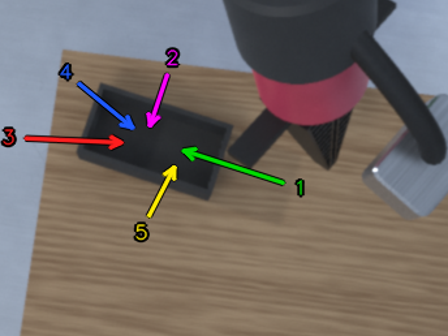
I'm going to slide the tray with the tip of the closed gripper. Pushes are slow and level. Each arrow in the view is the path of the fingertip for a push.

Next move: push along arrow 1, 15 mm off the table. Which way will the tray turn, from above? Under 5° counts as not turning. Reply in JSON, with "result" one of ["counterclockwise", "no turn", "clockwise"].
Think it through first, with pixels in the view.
The push goes from (282, 182) to (184, 150).
In the view, it goes mostly left.
The center of mass is at (154, 143).
The push's line passes through the center of mass.
Pushing left, through the center of mass, slides it with almost no turn.
Answer: {"result": "no turn"}
